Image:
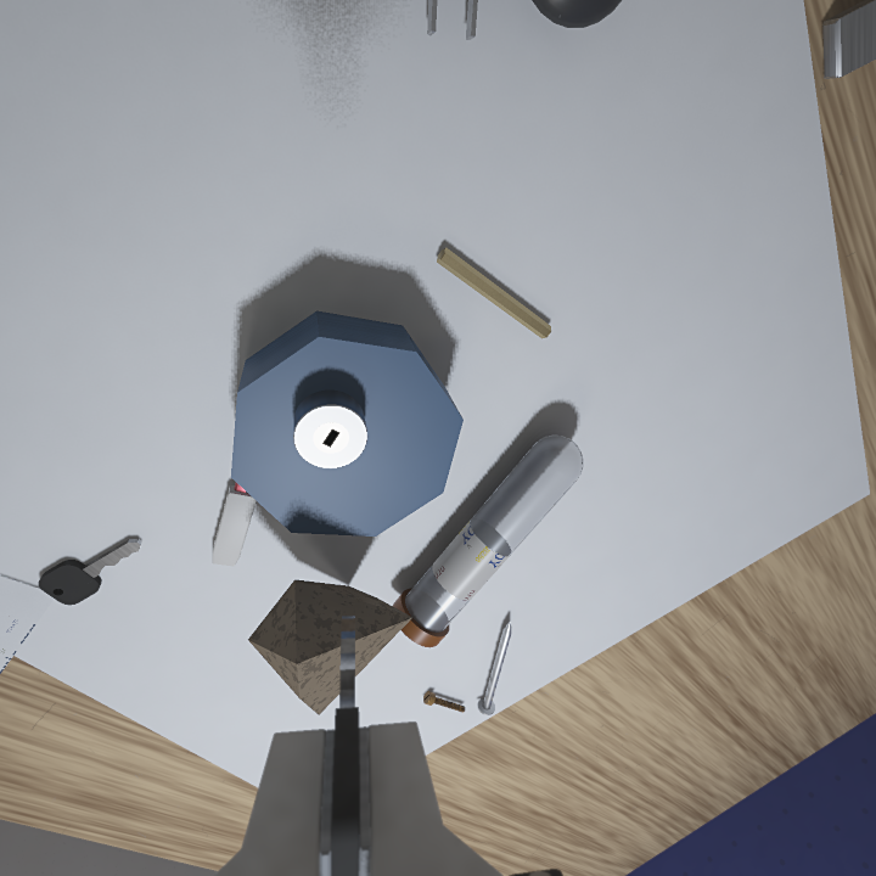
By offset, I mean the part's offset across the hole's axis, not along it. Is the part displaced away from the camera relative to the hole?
No
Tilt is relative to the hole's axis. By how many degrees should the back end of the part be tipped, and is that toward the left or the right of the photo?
4°, toward the right.
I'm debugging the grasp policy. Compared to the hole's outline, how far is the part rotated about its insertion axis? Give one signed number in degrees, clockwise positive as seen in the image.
-31°
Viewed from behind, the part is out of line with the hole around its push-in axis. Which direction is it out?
Counterclockwise
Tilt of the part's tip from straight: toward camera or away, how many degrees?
Away, 4°
